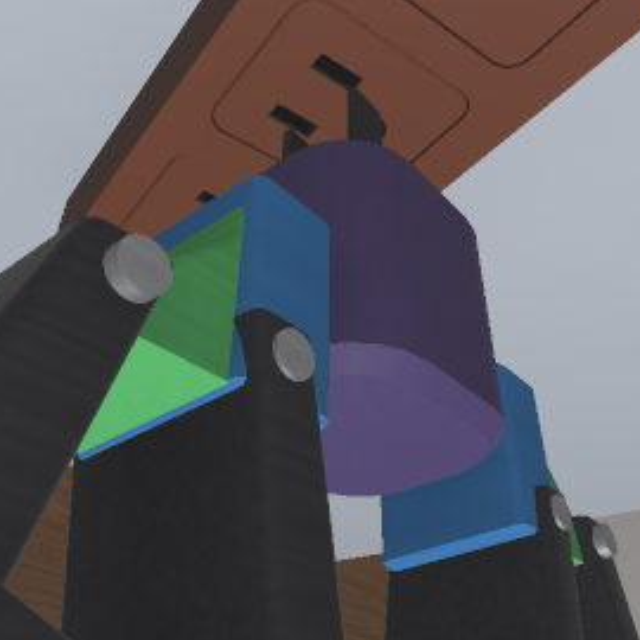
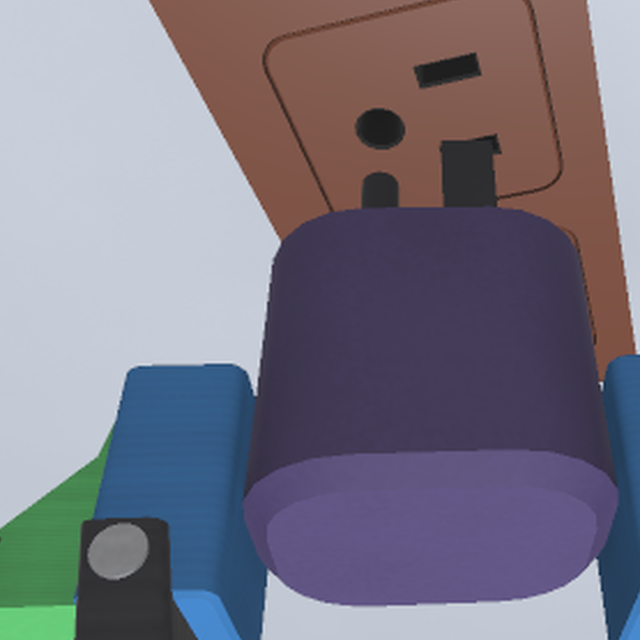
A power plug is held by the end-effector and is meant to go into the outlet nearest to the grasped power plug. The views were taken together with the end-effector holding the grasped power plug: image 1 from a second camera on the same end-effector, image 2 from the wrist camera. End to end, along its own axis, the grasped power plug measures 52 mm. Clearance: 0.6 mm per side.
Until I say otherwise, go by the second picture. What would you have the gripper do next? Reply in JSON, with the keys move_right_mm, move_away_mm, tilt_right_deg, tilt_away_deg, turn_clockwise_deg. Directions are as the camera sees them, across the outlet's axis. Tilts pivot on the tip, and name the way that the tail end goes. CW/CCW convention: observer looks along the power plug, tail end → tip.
{"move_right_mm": -0.4, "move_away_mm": -3.1, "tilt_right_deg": -1, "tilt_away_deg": -2, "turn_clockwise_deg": -14}

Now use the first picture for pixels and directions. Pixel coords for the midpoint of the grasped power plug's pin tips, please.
[352, 141]

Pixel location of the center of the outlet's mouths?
[339, 112]

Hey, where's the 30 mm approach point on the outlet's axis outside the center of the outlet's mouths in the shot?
[336, 252]

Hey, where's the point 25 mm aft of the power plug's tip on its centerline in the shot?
[355, 263]

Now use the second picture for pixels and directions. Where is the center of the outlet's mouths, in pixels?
[422, 120]

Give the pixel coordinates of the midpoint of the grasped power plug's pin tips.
[425, 182]

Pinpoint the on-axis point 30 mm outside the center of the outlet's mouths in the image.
[422, 279]

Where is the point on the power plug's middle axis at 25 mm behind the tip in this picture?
[429, 331]

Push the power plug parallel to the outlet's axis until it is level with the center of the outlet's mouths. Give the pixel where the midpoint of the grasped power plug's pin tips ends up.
[425, 139]

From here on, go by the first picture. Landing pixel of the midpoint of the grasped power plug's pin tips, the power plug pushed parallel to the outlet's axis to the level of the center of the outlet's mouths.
[352, 102]

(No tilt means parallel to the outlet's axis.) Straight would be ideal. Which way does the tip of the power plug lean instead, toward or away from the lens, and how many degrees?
Away from the lens, 2°

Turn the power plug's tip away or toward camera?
toward
